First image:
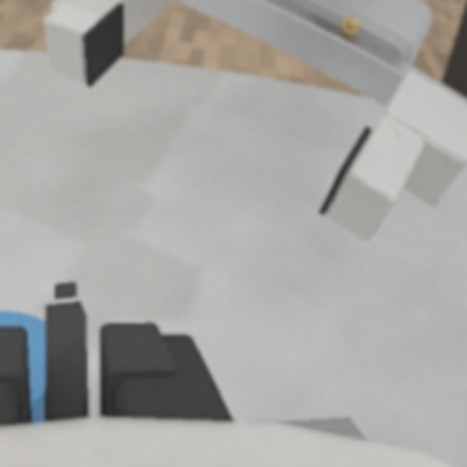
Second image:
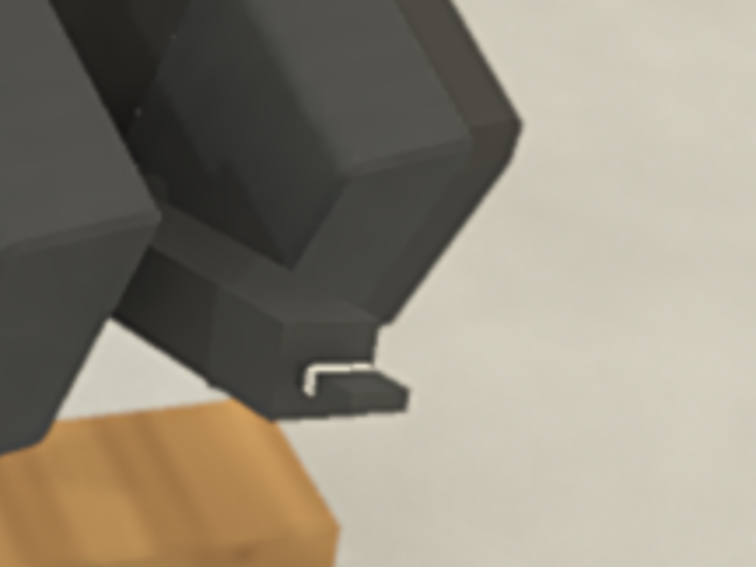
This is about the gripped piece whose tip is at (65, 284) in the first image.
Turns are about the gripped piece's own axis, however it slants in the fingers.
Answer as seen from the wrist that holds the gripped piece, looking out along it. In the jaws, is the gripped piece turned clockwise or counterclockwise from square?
counterclockwise

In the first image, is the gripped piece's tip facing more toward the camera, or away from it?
away

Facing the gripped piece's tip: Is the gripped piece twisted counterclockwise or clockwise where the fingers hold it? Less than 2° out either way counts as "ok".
clockwise

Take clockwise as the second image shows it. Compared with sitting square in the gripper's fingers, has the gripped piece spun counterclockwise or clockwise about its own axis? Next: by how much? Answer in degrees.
12.3° clockwise

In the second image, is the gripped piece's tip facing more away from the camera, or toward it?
toward
